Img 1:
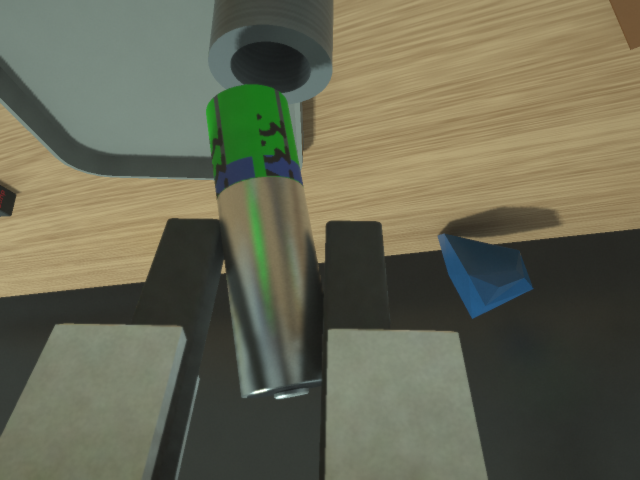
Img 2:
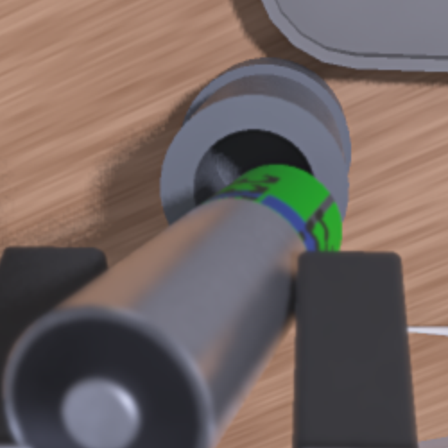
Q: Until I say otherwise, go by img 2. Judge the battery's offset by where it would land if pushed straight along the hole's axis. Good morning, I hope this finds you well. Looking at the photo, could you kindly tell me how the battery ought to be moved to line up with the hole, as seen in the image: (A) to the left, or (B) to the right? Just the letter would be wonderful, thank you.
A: A
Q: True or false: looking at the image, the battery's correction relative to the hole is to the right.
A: False
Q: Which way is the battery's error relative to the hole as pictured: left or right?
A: Right
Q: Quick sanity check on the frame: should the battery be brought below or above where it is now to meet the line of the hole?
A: Above
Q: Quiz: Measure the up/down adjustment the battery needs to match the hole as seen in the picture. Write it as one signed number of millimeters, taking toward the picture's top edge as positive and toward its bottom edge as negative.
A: +3.0 mm
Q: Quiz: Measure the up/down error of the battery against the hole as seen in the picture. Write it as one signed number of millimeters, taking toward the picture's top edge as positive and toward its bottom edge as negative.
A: -3.0 mm
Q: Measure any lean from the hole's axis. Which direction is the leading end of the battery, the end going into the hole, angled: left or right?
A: right
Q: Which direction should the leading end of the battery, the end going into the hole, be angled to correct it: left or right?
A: left
